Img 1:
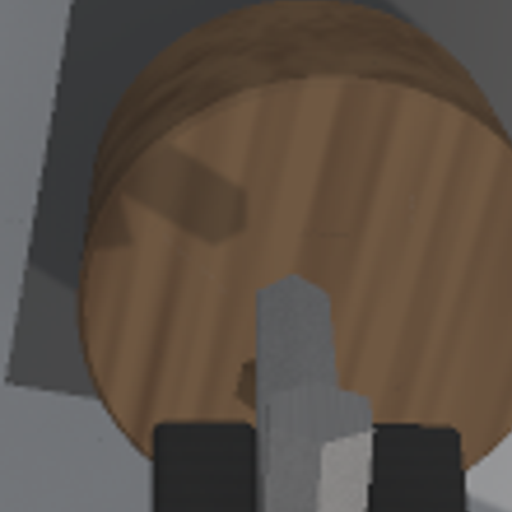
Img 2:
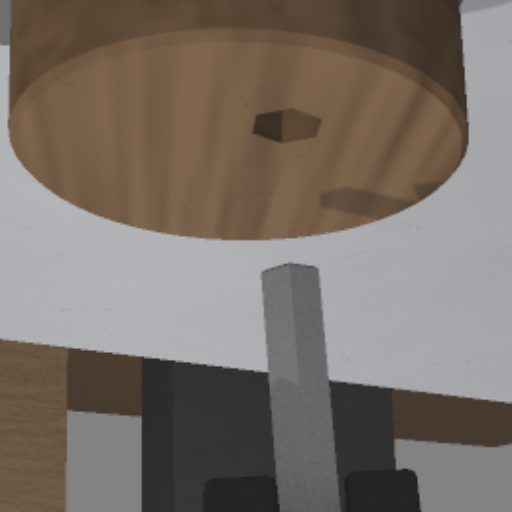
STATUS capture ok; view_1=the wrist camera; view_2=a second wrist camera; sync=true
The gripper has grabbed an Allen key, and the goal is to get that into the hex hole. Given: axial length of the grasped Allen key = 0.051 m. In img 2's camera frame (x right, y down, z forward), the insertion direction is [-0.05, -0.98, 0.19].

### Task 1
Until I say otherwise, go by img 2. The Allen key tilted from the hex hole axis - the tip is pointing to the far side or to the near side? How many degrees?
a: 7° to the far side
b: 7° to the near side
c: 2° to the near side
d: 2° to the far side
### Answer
d
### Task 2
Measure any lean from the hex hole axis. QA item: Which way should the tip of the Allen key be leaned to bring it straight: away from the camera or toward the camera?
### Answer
The tip should be leaned 2° toward the camera.
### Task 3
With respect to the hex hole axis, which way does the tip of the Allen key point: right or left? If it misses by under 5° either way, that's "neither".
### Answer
neither
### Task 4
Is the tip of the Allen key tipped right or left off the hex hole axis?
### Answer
left
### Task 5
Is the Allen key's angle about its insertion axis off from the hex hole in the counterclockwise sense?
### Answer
Yes.
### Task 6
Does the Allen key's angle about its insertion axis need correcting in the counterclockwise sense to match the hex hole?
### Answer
No.
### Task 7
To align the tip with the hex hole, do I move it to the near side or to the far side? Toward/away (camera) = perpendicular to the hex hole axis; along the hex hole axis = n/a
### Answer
near side
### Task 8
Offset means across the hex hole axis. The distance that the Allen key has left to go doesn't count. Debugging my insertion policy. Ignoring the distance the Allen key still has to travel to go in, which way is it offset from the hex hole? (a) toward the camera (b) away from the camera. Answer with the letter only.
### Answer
b
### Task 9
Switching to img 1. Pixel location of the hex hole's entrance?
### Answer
x=270, y=385
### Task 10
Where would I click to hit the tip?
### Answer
x=291, y=307
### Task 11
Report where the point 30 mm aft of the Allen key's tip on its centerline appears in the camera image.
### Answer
x=300, y=470
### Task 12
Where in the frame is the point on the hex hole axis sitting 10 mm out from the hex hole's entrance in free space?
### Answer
x=276, y=429
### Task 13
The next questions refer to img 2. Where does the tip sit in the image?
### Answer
x=290, y=273
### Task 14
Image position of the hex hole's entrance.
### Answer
x=286, y=126
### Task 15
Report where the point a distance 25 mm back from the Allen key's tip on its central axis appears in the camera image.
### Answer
x=306, y=463
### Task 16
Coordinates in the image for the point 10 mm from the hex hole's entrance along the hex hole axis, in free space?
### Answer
x=289, y=207
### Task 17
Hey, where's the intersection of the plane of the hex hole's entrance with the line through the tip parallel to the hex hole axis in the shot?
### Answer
x=287, y=183
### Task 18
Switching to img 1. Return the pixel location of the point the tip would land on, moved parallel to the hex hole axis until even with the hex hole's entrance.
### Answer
x=283, y=259
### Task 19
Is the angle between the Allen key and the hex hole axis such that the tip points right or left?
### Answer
right
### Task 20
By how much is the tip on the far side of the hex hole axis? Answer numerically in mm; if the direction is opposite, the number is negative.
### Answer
-16
